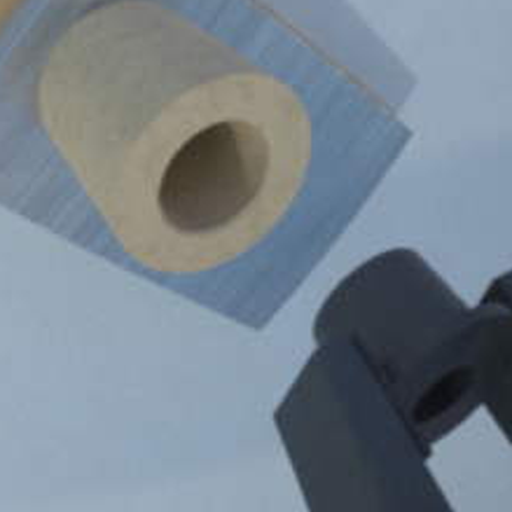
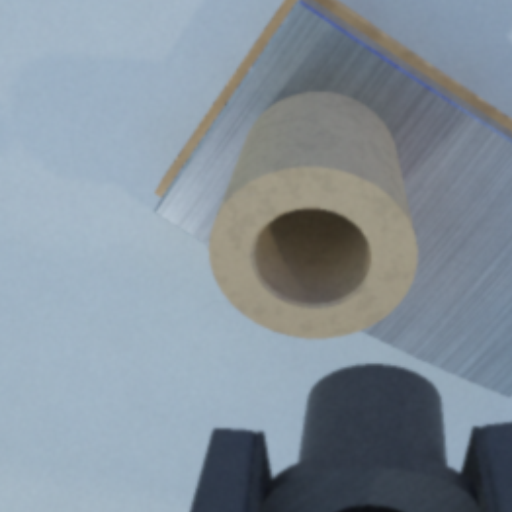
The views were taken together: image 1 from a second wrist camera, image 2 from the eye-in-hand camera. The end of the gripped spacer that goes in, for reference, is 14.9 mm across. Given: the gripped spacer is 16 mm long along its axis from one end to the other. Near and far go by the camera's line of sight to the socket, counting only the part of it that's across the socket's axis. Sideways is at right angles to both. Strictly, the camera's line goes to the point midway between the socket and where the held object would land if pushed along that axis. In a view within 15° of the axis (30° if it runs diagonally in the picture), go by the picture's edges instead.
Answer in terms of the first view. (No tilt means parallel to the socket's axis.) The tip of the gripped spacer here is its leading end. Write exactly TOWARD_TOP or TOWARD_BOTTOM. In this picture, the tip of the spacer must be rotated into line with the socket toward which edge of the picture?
TOWARD_BOTTOM

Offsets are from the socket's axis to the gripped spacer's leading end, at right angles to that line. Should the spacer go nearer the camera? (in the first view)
Yes

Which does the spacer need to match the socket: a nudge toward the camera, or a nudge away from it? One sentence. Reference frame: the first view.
It needs a nudge toward the camera.

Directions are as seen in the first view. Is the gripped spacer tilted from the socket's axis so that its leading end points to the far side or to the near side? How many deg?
0 degrees

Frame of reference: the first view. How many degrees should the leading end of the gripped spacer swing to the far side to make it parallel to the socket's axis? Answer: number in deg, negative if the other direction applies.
0
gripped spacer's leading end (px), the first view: (369, 302)
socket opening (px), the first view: (217, 179)
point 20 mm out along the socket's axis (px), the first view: (296, 257)
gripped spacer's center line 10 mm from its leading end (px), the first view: (413, 357)
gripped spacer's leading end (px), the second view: (374, 407)
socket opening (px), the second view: (312, 259)
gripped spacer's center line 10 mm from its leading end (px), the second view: (372, 476)
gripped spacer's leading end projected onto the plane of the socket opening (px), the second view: (365, 282)
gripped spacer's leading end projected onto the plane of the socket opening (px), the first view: (259, 196)
